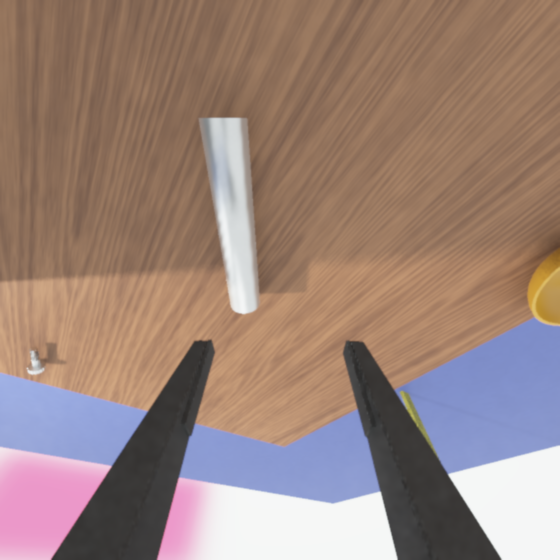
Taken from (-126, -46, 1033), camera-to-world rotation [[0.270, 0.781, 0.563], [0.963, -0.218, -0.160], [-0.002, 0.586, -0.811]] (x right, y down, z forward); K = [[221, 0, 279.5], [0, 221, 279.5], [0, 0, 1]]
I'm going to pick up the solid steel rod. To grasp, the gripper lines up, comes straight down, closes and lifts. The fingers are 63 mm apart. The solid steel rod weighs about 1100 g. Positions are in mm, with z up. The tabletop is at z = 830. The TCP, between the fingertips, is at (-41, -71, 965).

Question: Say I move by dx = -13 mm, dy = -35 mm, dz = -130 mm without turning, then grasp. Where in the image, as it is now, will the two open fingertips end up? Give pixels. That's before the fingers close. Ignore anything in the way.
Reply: (207, 230) and (273, 231)

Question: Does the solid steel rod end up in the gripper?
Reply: Yes

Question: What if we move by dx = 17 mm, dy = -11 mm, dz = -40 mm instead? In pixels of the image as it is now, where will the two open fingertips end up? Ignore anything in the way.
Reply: (224, 314) and (317, 315)

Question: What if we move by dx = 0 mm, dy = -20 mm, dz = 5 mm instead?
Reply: (173, 360) and (304, 361)

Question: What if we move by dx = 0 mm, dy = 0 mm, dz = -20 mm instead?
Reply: (222, 315) and (335, 316)

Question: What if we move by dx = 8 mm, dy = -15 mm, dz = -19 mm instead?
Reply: (203, 331) and (311, 332)
